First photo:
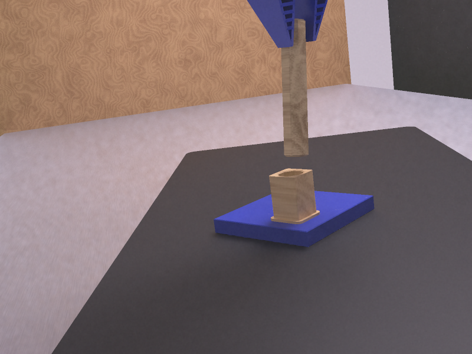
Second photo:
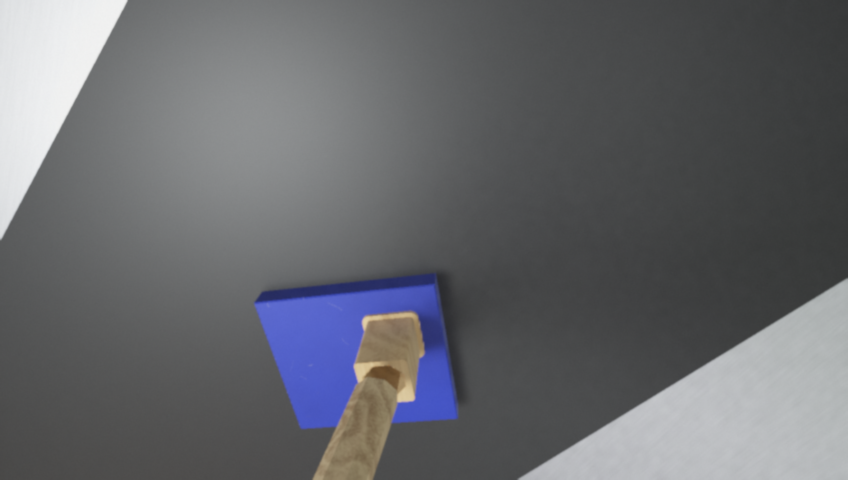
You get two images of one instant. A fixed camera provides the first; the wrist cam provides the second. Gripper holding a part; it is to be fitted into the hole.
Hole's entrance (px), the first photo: (290, 172)
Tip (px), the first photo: (296, 156)
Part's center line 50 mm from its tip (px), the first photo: (294, 73)
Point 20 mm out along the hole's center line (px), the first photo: (287, 141)
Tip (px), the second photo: (377, 391)
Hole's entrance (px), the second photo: (384, 382)
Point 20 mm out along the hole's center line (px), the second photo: (376, 424)
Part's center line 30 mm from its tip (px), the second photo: (348, 466)
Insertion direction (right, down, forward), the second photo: [0.07, -0.43, 0.90]
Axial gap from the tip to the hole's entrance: 11 mm
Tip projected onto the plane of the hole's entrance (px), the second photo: (382, 370)
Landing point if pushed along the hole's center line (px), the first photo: (298, 173)

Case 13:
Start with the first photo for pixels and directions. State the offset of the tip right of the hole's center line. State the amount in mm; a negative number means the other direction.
5

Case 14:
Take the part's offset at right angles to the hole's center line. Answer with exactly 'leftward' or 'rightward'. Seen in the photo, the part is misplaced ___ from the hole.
rightward

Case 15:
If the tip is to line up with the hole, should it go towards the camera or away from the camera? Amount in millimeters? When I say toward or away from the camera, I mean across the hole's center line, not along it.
Away, 4 mm

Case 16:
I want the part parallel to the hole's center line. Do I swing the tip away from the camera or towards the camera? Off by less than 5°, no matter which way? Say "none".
Away

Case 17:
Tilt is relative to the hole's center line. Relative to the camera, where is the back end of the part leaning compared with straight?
Away from the camera
